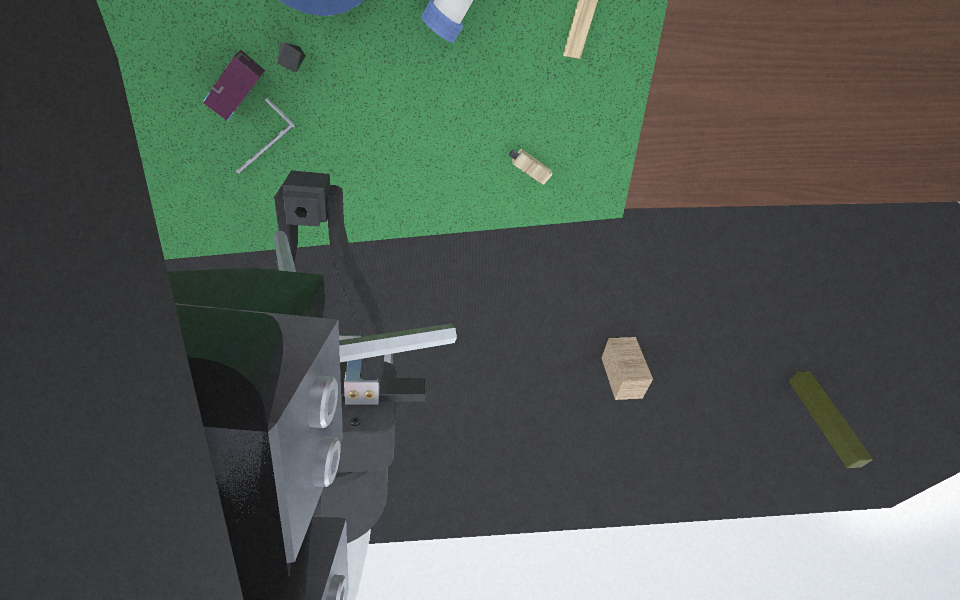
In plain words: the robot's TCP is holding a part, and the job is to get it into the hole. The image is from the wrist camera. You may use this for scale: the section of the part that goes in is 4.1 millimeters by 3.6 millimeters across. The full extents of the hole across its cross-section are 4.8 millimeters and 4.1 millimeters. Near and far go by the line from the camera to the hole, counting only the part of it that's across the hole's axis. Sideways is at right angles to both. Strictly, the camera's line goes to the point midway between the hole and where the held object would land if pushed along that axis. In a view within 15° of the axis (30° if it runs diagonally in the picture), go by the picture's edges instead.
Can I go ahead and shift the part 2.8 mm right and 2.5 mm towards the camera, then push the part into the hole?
No. Tilt the part's rear end 9.0° left and 19.0° away from the camera, pivoting on its leading end. Then make that move, and guide it straight in.
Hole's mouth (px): (301,212)
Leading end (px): (280,236)
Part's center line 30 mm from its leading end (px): (286,264)
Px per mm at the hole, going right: 3.0
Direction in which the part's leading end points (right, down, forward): [-0.43, -0.40, 0.81]
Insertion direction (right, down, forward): [-0.13, -0.60, 0.79]
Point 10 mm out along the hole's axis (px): (295,224)
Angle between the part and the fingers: 25.3°

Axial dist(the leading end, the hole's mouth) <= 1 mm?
No
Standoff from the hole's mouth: 17.2 mm
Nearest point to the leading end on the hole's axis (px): (291,234)
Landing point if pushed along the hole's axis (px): (291,214)
